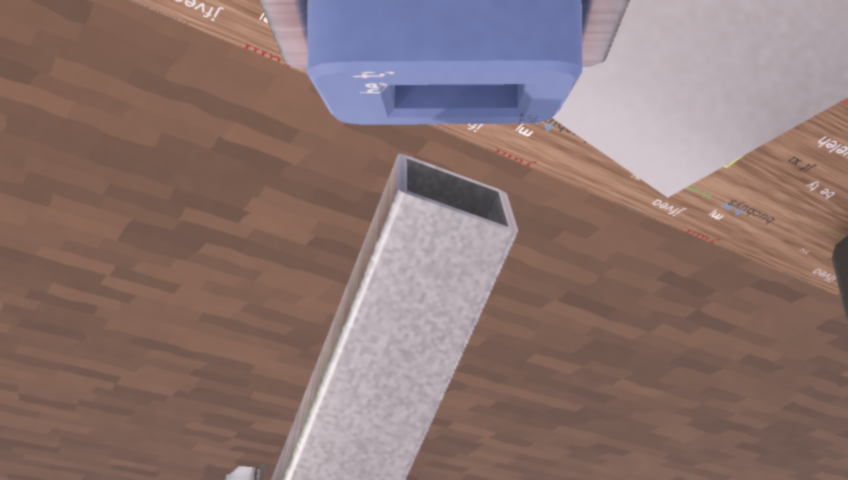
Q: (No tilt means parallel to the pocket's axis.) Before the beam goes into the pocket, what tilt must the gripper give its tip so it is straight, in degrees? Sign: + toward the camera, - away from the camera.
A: -25°
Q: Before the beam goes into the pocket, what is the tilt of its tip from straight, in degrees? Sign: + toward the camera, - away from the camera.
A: +25°
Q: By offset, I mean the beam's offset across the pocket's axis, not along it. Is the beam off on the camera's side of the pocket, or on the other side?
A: the other side
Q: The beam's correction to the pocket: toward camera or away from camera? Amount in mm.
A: Toward camera, 5.6 mm.
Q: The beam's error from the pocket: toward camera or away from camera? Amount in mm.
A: Away from camera, 5.6 mm.
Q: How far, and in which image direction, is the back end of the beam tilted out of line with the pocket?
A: 22° to the left
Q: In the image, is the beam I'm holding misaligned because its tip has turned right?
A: Yes
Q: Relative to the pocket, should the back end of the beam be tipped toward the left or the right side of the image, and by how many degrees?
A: Toward the right side, 22 degrees
